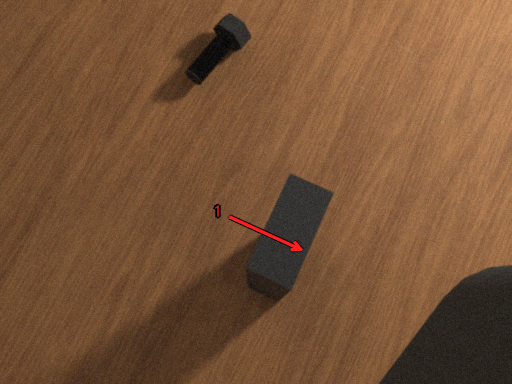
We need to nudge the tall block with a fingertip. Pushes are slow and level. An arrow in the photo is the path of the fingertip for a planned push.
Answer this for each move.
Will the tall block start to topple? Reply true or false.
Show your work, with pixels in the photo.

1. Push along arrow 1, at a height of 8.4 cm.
Center of mass: [283, 248]
Path: [230, 217] to [300, 249]
The push is 8.4 cm up, and the edge of the base is 1.2 cm past the center of mass.
Tipping takes table friction over about 0.1, and most tables have more.
Answer: true
